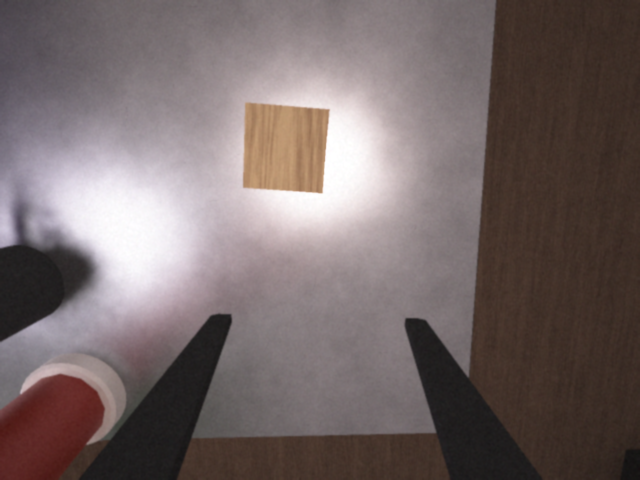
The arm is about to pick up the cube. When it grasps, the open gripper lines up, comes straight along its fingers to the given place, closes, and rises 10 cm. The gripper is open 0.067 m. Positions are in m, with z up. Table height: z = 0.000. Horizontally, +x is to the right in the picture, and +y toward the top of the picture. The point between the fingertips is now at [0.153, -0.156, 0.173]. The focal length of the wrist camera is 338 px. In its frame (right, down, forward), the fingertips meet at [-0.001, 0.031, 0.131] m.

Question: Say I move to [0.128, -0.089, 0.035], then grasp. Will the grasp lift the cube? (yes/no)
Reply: yes

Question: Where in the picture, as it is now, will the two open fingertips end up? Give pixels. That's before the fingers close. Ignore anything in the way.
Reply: [241, 151] and [331, 153]

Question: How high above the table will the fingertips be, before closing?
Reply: 0.035 m

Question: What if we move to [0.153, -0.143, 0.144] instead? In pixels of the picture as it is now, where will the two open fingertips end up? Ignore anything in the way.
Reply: [246, 263] and [391, 266]

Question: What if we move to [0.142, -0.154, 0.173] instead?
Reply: [201, 312] and [375, 316]

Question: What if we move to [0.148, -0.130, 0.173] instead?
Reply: [212, 252] and [393, 257]

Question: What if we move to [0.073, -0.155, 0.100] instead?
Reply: [129, 261] and [241, 264]

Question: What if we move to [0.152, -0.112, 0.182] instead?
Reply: [214, 207] and [415, 212]

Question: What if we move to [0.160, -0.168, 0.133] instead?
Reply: [266, 305] and [397, 308]

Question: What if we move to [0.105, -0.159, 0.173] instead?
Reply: [109, 324] and [281, 328]

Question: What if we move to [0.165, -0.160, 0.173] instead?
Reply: [261, 327] and [433, 331]
